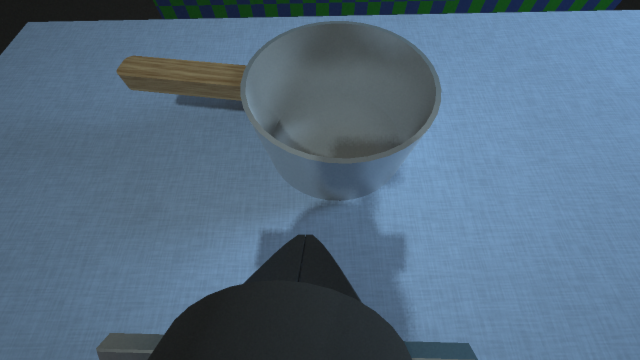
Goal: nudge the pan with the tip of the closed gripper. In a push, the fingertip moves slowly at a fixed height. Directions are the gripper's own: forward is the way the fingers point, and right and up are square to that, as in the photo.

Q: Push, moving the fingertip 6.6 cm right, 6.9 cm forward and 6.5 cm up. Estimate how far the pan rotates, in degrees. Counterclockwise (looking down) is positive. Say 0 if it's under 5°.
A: 32

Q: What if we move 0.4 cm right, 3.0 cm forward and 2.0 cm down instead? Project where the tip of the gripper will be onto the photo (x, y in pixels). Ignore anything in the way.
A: (315, 242)

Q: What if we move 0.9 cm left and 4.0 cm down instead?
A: (290, 298)
